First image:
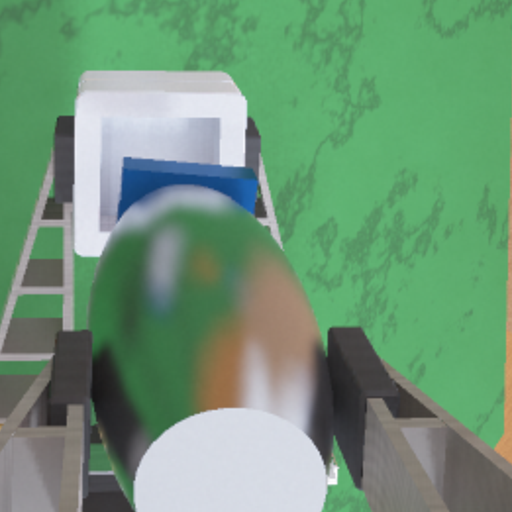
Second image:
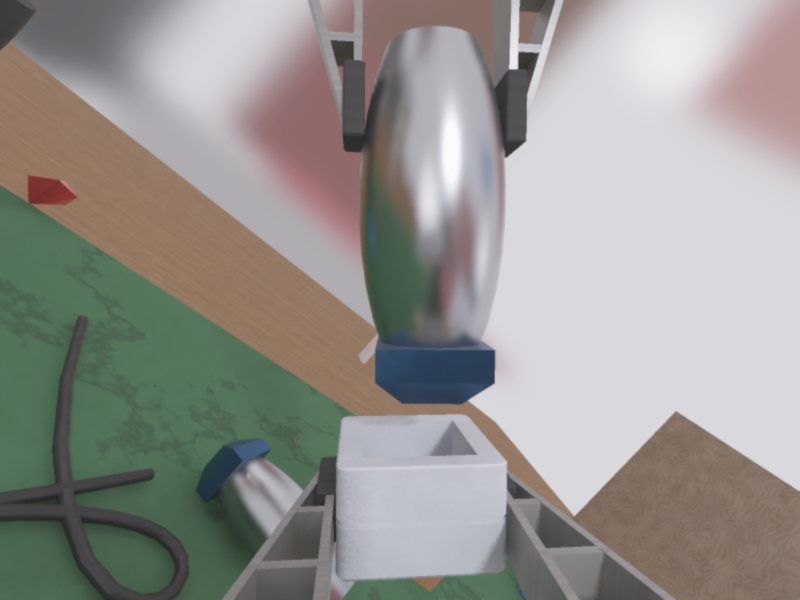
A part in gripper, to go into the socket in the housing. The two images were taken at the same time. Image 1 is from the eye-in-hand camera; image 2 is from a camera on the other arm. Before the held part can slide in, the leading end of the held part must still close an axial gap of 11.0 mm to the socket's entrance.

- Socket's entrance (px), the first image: [159, 175]
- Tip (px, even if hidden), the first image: [178, 212]
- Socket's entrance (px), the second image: [413, 436]
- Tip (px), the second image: [429, 396]
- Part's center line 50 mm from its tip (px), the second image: [431, 183]
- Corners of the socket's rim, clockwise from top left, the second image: [361, 421], [452, 420], [477, 454], [362, 457]
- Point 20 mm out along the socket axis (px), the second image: [414, 355]
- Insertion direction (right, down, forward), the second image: [-0.01, 1.00, 0.02]
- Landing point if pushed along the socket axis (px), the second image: [429, 442]
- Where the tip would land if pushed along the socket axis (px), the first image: [174, 194]

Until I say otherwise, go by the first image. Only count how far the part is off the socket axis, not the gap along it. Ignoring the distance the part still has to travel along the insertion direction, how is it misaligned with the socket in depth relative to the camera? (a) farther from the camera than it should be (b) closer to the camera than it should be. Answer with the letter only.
a

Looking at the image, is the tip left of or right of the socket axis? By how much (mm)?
Right, 2.3 mm

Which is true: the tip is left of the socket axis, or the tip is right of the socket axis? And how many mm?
Right, 2.3 mm

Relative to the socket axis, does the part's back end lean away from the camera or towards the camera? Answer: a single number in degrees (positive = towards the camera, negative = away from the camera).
-1

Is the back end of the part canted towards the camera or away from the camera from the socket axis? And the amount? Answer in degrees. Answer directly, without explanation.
Away, 1 deg

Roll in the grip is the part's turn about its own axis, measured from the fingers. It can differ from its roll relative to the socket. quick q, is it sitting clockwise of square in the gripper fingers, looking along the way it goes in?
yes

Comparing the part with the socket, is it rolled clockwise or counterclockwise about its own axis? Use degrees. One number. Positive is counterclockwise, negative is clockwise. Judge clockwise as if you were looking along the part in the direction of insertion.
-5

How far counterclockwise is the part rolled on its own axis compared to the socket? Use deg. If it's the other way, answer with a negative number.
-5
